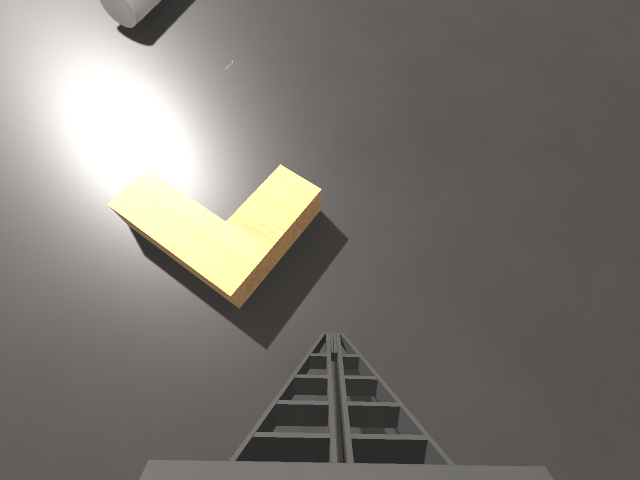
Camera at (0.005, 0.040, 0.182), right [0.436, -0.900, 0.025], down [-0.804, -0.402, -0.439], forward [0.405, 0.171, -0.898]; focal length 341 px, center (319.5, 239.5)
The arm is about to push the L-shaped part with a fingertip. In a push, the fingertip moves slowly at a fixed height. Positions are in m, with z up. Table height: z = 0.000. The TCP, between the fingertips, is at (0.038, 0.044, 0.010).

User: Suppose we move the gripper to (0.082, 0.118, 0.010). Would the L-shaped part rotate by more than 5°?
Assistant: Yes

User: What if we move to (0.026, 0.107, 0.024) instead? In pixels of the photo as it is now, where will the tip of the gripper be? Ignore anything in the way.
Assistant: (201, 294)

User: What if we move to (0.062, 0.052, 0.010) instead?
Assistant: (337, 288)

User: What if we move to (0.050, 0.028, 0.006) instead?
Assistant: (369, 330)
